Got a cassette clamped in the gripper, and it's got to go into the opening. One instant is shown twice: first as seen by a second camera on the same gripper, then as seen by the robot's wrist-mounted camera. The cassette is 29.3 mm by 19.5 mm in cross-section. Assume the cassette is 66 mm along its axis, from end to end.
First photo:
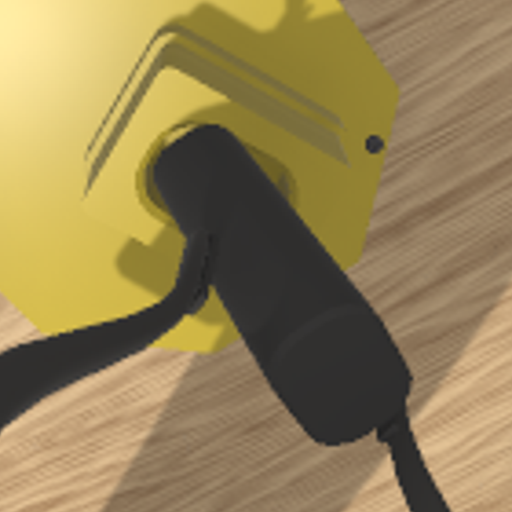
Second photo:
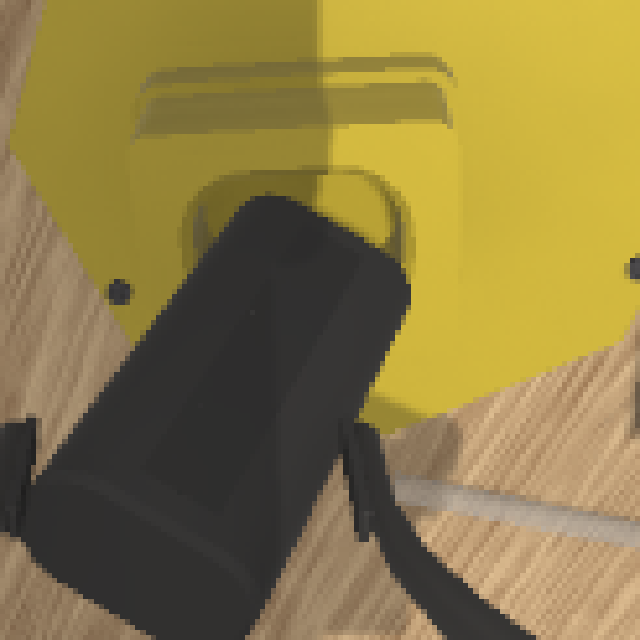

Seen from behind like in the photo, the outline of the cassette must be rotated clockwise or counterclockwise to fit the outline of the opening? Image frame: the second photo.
counterclockwise

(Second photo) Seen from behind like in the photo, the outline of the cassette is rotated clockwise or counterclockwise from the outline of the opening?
clockwise

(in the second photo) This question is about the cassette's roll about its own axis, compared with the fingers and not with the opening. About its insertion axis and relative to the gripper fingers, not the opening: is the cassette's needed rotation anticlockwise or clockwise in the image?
anticlockwise

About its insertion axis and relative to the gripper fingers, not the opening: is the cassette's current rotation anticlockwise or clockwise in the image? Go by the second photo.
clockwise

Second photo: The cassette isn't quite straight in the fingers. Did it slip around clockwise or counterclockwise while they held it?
It slipped around clockwise, 21.4 degrees.

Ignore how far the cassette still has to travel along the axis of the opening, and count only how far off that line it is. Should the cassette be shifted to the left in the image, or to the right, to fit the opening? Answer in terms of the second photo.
It should be shifted to the left.

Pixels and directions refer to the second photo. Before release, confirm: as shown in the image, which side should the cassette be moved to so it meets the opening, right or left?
Left

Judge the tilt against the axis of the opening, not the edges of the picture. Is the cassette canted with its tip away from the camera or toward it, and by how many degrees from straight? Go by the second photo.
Tip toward the camera, 7.1°

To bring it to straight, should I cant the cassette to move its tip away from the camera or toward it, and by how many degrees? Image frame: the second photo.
Tip away from the camera, 7.1°

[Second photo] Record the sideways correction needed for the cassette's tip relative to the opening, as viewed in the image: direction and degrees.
Left, 15.9°

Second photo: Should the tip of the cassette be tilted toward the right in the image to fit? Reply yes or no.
no

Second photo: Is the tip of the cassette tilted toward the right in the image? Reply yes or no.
yes

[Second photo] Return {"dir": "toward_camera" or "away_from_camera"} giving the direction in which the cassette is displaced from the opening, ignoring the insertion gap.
{"dir": "away_from_camera"}

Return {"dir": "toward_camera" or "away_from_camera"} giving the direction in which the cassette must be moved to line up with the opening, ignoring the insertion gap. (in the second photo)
{"dir": "toward_camera"}
